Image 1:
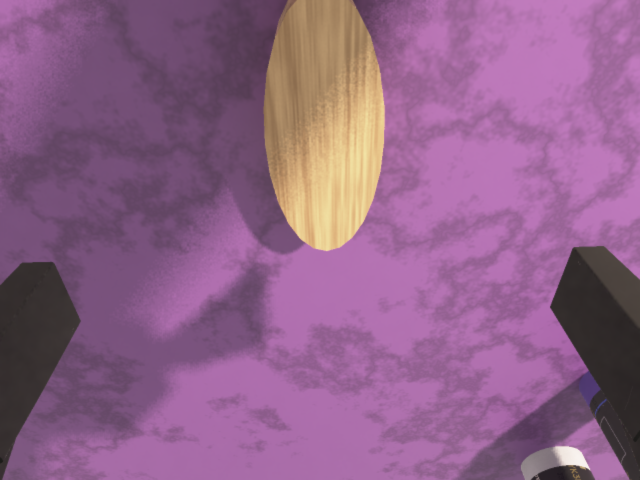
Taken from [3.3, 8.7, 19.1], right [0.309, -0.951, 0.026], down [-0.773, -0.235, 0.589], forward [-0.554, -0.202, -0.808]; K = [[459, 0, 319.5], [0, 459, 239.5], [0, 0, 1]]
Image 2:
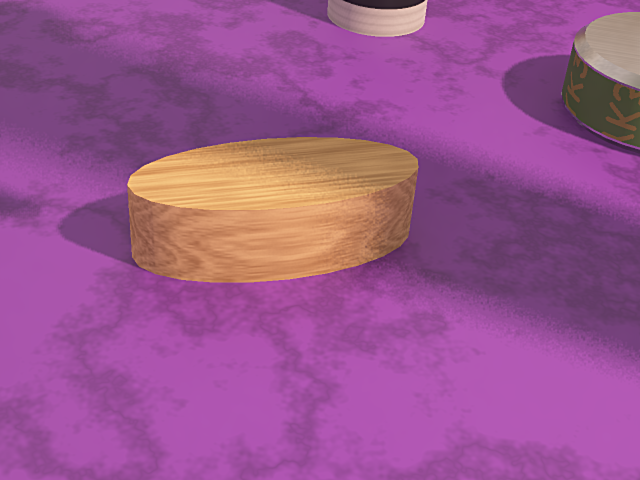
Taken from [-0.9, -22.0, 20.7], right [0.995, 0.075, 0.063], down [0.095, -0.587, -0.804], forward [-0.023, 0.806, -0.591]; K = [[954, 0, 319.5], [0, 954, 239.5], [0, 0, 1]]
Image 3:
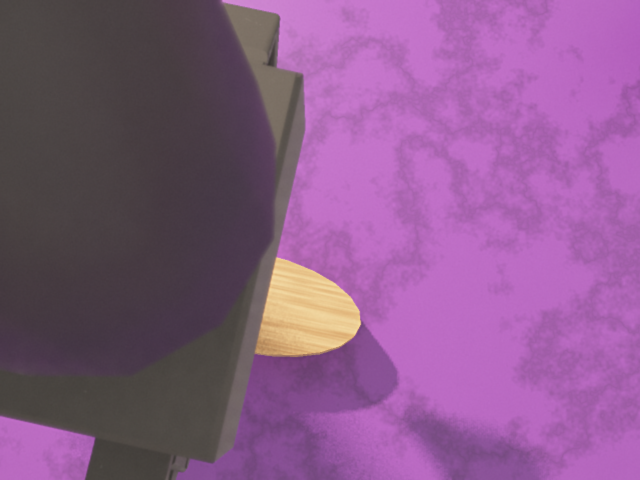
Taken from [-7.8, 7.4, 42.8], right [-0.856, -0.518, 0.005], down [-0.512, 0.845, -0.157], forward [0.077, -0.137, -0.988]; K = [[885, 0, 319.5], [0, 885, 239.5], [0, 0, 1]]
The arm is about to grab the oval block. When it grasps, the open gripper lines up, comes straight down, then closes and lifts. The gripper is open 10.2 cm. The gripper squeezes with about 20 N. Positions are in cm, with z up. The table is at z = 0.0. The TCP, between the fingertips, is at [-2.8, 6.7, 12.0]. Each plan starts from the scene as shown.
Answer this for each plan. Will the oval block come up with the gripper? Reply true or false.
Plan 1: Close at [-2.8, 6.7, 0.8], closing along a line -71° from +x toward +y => true
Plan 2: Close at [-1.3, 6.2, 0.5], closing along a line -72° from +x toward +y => true
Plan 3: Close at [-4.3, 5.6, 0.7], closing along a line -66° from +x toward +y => true
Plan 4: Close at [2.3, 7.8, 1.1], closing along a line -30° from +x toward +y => false
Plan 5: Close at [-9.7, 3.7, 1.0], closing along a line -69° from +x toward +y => false
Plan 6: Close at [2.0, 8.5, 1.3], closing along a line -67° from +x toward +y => false
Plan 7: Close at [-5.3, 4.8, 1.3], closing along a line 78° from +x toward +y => true
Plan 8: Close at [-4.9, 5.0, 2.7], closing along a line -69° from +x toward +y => true
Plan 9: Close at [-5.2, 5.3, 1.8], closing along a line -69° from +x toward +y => true
